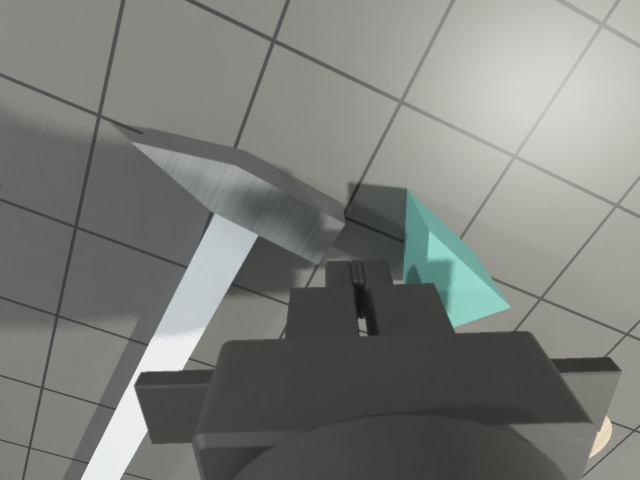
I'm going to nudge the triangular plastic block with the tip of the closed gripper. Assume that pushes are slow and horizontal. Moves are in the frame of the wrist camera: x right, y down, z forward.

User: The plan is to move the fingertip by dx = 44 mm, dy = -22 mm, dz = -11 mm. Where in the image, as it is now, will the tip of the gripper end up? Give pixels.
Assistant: (480, 221)

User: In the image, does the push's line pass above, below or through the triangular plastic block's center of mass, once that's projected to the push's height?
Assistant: Above it

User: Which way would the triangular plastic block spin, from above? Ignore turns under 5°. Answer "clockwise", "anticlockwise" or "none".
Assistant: clockwise

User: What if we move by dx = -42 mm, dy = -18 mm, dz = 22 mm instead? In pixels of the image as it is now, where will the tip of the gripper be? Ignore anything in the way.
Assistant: (256, 233)
